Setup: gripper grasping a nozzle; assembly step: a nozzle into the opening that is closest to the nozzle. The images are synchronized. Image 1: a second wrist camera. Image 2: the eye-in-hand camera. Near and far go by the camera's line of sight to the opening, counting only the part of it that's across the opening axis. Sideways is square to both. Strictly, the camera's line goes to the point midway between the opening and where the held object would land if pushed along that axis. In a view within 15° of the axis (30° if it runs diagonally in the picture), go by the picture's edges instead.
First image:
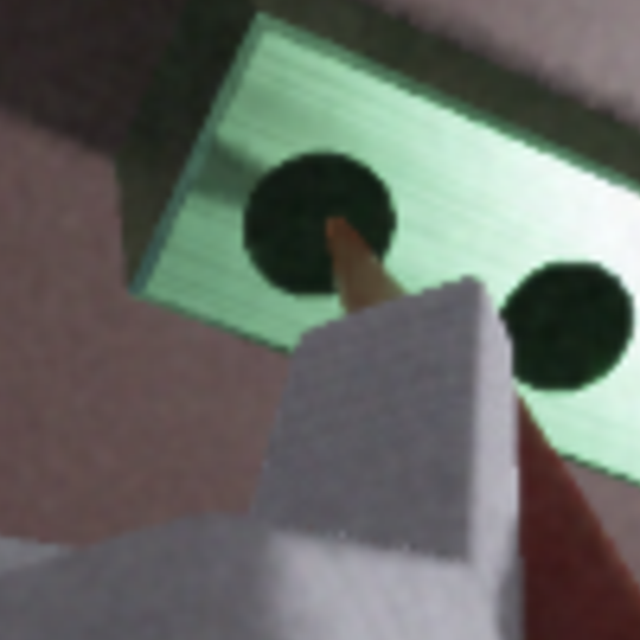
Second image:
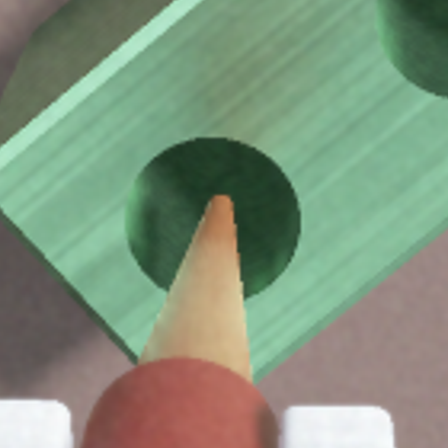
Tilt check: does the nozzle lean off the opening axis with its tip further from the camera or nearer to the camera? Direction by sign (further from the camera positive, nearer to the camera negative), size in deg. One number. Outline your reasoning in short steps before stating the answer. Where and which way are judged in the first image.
Tip at [336, 226]
50 mm back along its center line: [468, 500]
If it were straight, that would be at [469, 499]
The difference has a component of 0.1 px nearer to the camera
At about 14.54 px/mm, that's 0.1 / 14.54 = 0.0 mm
Its rear end leans asin(0.0 / 50) = 0° that way
Answer: 0
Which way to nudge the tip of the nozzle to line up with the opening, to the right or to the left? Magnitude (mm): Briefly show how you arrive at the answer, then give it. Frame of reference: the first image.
Tip at [336, 226], opening at [319, 226]
Gap along the axis ≈ 0.2 mm
Pushed straight in, it lands at [336, 225]
Its miss has a component of 15.3 px to the right
Scale that way ≈ 11.59 px/mm
Offset = 15.3 / 11.59 = 1.3 mm
Answer: 1.3 mm left
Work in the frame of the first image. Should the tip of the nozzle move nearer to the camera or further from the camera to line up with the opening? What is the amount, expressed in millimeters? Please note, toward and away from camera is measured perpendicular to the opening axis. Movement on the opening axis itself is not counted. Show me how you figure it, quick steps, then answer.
The first image: tip at [336, 226], opening at [319, 226]
The second image: tip at [220, 205], opening at [212, 221]
Let g be the gap along the axis, d the offset away from the first image's camera, and s the offset to the right in the first image
s ≈ 1.3 mm
In the first image it looks 0.6 mm out along the axis: 0.35 g + 0.94 d - 0.01 s = 0.6
In the second image it looks -1.3 mm out along the axis: 0.35 g - 0.15 d - 0.92 s = -1.3
Solving: g = 0.0 mm, d = 0.7 mm
Answer: 0.7 mm nearer
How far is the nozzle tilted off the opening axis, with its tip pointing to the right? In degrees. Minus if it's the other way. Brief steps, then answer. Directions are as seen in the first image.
Tip at [336, 226]
50 mm back along its center line: [468, 500]
If it were straight, that would be at [469, 499]
The difference has a component of 0.9 px to the left
At about 17.06 px/mm, that's 0.9 / 17.06 = 0.1 mm
Its rear end leans asin(0.1 / 50) = 0° that way
Answer: 0
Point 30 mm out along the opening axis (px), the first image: [382, 364]
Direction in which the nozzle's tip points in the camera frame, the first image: [-0.23, -0.39, 0.89]
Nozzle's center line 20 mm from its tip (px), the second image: [204, 308]
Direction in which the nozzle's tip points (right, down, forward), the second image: [0.01, -0.19, 0.98]
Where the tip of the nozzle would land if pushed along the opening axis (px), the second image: [220, 205]
